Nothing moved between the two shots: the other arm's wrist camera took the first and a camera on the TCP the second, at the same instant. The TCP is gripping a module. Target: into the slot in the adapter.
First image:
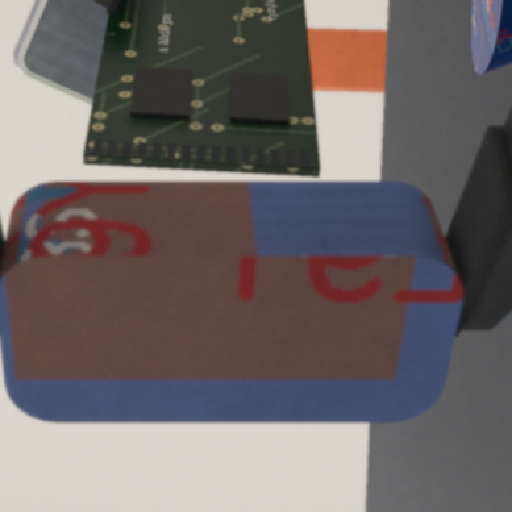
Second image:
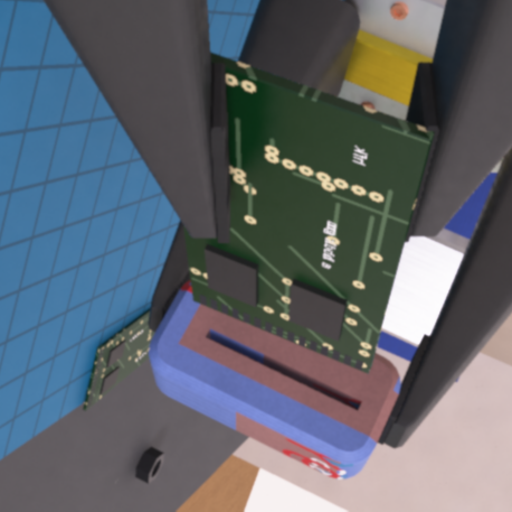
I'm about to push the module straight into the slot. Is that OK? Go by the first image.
No. Swing the module's back end 3° left and 3° to the far side, pivoting on its leading end. Shift the module 2.0 mm to the near side. Then slide it straight in.
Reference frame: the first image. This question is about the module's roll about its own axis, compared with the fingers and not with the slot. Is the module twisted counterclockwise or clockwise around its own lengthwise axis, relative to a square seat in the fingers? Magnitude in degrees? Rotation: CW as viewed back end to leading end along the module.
25° clockwise
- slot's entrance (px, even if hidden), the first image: (203, 259)
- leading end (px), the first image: (201, 167)
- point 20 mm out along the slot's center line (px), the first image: (197, 170)
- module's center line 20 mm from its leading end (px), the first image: (204, 90)
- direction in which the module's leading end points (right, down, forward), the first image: [-0.05, 0.66, -0.74]
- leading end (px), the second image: (280, 333)
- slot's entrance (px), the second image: (282, 368)
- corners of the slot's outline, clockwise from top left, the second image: (210, 328), (362, 401), (357, 410), (205, 337)
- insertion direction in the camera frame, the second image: [-0.01, 0.42, 0.91]
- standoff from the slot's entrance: 24.1 mm
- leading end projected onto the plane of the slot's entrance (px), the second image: (275, 376)
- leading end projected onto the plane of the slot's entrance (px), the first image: (207, 272)
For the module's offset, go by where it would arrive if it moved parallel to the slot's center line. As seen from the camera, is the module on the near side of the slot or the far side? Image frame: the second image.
near
